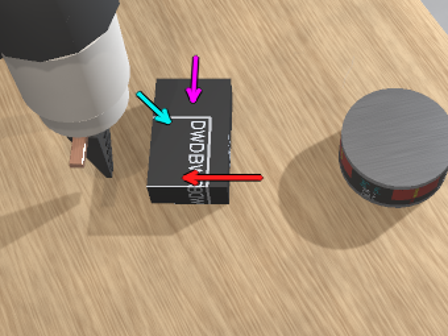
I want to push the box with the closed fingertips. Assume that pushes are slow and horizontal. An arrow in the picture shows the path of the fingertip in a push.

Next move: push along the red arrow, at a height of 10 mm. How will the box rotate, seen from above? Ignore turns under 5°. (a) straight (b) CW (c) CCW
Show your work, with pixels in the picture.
The push goes from (260, 177) to (185, 177).
In the picture, it goes mostly left.
The center of mass is at (191, 140).
The push's line passes below the center of mass.
Pushing left, below the center of mass, turns it clockwise.
Answer: b
